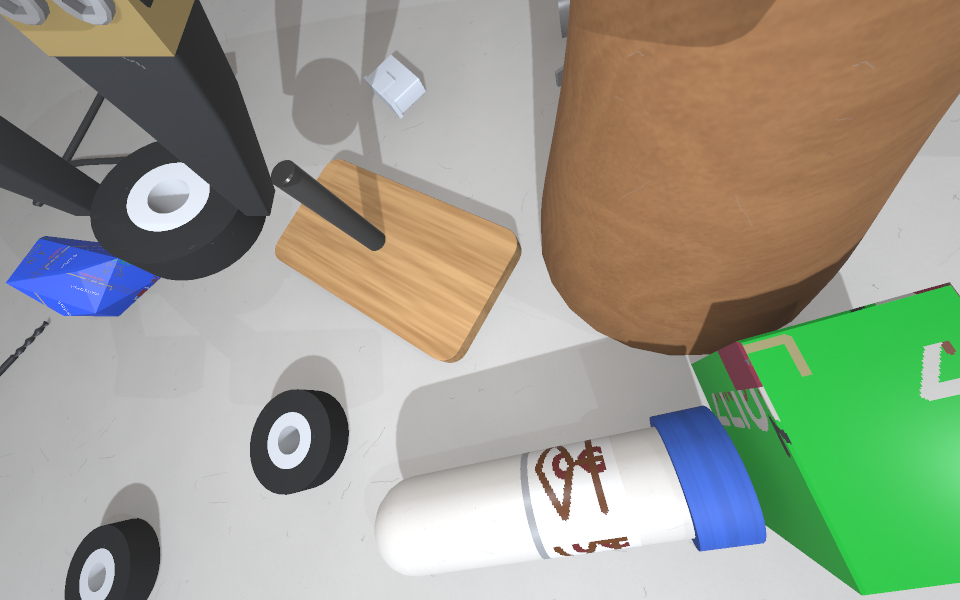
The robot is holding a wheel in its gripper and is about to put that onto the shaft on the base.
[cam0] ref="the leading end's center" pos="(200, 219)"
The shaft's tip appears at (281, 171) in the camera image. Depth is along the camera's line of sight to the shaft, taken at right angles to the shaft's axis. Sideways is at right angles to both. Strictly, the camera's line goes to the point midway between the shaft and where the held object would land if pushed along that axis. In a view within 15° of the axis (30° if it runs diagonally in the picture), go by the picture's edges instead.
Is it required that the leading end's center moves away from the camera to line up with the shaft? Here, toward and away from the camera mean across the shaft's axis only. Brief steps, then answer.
Leading end at (200, 219), shaft at (281, 171)
Gap along the axis ≈ 7.3 mm
Pushed straight on, it lands at (224, 231)
Its miss has a component of 14.8 px away from the camera
Scale that way ≈ 2.18 px/mm
Offset = 14.8 / 2.18 = 6.8 mm
Final answer: No
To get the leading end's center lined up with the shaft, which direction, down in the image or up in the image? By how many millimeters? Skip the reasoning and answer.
24.0 mm up
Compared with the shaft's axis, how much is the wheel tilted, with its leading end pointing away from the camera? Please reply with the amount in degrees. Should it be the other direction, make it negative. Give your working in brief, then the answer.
If it were straight, the wheel would be seen about 60° from end-on
It's seen about 46° from end-on
Its tail end leans 60 - 46 = 14° towards the camera, so its leading end points away from the camera
Final answer: 14
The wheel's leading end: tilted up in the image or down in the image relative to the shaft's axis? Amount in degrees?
12° down
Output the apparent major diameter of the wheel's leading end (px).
144
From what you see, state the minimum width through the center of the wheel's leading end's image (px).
108
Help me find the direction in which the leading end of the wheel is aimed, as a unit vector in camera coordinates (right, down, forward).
[0.00, 0.32, 0.95]
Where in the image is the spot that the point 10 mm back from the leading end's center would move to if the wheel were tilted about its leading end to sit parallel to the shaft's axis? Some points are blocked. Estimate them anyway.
(162, 202)
